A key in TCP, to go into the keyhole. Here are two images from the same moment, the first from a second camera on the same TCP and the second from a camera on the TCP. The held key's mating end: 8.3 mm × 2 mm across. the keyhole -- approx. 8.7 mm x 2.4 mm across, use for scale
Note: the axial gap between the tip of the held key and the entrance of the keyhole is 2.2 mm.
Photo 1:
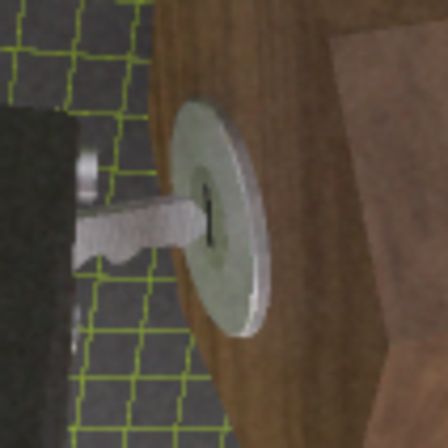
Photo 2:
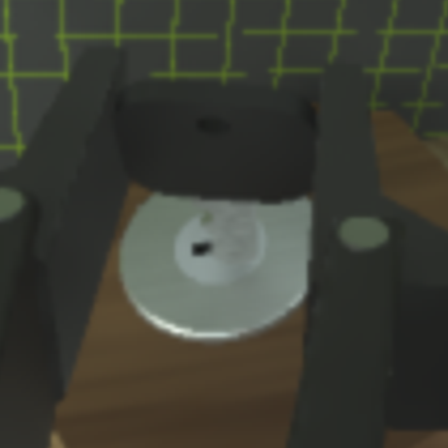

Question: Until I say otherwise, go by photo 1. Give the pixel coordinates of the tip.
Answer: (202, 220)
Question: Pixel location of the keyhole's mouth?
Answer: (208, 217)
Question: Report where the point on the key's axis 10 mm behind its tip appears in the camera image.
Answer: (134, 233)
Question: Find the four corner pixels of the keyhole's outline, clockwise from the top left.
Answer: (203, 183), (209, 189), (213, 251), (207, 244)
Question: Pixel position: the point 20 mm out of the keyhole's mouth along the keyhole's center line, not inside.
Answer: (63, 244)
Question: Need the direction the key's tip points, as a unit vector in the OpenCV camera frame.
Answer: [0.90, -0.10, 0.43]
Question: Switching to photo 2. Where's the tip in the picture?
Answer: (230, 257)
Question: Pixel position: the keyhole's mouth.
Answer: (220, 245)
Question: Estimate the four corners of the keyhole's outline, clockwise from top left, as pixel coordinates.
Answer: (191, 244), (247, 234), (249, 247), (193, 257)
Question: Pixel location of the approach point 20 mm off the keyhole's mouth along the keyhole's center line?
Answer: (195, 164)
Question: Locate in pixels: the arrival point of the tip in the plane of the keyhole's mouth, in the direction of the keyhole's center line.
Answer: (233, 265)
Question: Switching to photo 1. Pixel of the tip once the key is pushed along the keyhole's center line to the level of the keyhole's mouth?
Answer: (218, 217)
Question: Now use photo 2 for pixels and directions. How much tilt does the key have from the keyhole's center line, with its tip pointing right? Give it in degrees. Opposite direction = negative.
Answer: -4
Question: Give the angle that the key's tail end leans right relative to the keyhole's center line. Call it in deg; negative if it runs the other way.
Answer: 4
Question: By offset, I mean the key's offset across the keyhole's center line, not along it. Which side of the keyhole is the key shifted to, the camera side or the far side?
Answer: The camera side, 4 mm.
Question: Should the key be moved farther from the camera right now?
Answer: Yes
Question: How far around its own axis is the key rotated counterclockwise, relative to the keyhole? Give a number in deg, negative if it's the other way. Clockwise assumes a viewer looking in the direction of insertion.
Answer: -13
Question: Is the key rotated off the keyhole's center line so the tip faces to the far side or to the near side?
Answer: Far side
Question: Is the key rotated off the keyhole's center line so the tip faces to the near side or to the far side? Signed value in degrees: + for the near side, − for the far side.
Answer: -12
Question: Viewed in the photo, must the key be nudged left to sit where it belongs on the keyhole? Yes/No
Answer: Yes
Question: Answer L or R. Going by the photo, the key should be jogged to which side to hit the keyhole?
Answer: L
